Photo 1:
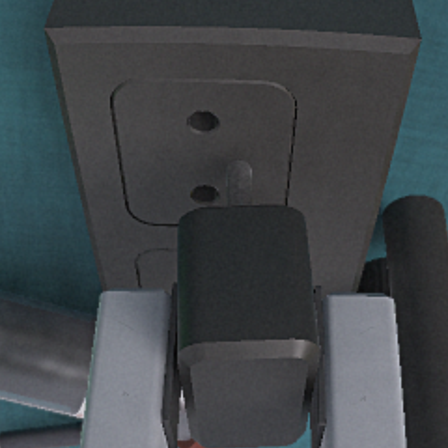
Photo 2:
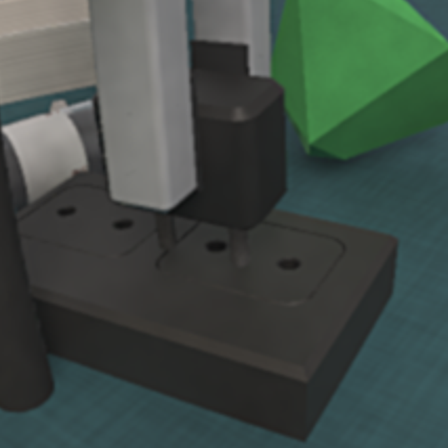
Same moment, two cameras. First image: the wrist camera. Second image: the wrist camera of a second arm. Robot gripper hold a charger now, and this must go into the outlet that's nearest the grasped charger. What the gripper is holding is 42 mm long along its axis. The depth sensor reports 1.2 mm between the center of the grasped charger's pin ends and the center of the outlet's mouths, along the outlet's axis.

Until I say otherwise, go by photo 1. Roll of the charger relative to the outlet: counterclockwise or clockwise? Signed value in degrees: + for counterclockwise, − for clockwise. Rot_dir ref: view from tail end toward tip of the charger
1.4
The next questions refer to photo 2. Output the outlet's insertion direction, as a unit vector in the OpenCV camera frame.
[0.03, 0.80, 0.60]
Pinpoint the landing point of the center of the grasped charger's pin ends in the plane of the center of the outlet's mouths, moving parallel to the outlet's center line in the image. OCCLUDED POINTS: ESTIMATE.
(203, 258)
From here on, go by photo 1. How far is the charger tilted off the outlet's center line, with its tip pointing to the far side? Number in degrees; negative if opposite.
0.3
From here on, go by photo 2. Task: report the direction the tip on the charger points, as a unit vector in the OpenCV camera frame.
[0.05, 0.76, 0.64]
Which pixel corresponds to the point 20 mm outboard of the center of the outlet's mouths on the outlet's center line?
(249, 177)
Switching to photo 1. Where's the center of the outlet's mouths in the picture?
(204, 160)
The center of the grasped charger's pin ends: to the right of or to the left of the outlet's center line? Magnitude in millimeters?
6.6 mm right
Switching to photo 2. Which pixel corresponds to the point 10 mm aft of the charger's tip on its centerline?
(199, 218)
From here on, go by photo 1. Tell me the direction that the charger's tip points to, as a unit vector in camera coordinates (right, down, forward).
[-0.04, -0.85, 0.52]
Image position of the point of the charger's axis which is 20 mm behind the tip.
(242, 289)
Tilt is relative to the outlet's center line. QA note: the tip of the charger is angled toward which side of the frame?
Left
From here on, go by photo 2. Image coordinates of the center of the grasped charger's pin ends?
(203, 254)
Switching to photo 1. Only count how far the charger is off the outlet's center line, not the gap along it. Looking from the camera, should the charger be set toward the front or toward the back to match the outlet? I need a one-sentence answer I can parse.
It should be set toward the front.
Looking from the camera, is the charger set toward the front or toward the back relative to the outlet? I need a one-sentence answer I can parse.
It is set toward the back.
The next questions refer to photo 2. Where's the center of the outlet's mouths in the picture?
(251, 254)
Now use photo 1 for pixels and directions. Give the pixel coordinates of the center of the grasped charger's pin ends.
(238, 200)
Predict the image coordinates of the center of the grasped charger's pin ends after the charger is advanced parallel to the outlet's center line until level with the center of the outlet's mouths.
(238, 195)
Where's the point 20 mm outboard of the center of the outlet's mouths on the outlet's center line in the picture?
(197, 250)
